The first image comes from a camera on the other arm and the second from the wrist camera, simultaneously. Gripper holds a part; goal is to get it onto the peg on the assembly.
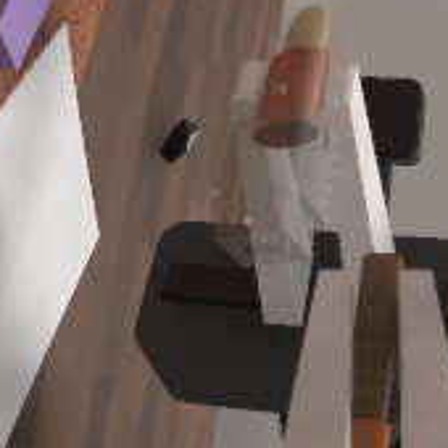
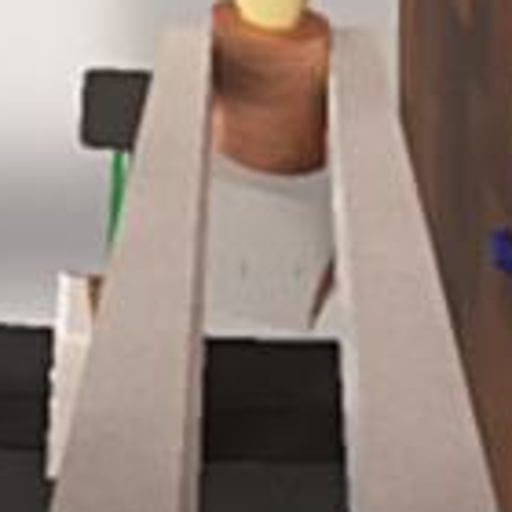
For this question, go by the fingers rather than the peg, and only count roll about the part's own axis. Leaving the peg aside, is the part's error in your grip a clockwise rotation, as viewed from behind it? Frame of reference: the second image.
Yes

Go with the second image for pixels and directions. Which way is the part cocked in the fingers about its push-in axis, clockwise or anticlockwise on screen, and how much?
clockwise, 20°

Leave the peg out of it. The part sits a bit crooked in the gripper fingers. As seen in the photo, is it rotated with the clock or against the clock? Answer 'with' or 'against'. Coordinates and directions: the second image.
with

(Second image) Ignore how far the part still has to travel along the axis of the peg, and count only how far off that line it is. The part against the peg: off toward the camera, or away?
toward the camera

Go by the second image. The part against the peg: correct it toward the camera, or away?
away

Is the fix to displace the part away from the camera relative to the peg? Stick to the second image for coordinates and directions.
Yes

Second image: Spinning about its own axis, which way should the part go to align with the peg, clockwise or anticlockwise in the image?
It should go anticlockwise.

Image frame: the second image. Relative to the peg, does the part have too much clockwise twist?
Yes.

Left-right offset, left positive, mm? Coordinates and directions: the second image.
-26.2 mm
